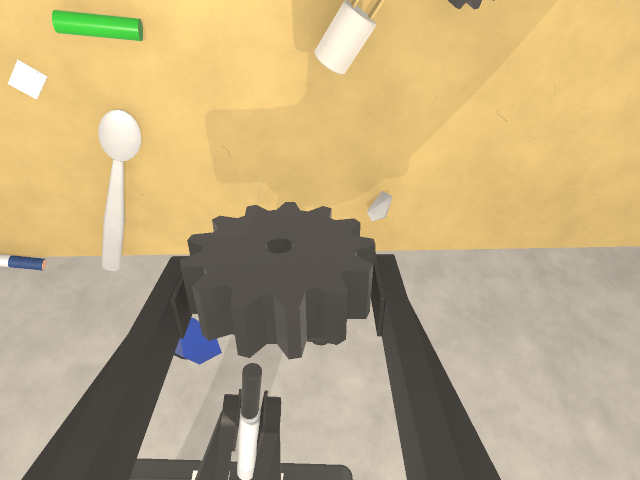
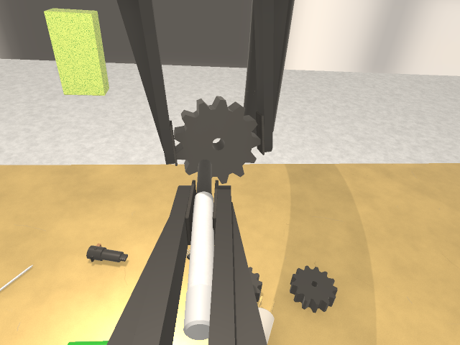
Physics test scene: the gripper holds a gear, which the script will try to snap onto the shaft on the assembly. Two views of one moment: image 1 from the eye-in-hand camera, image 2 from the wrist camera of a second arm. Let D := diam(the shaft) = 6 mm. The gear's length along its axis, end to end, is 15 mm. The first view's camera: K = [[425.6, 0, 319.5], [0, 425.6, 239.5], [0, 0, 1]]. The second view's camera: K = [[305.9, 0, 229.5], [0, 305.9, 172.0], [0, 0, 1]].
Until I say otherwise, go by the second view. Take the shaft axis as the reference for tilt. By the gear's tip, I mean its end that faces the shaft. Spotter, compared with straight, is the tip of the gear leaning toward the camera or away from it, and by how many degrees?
Toward the camera, 10°

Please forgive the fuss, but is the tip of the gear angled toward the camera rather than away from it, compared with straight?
Yes

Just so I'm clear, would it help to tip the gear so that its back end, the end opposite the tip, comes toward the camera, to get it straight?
Yes

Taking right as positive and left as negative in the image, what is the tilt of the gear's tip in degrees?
7°

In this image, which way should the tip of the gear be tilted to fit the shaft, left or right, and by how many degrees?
Left, 7 degrees

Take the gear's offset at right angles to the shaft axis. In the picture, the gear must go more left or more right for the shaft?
More left

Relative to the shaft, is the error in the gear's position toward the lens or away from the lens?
Away from the lens

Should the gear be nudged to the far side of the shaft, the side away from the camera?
No

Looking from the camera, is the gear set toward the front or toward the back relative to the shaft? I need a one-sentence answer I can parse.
It is set toward the back.
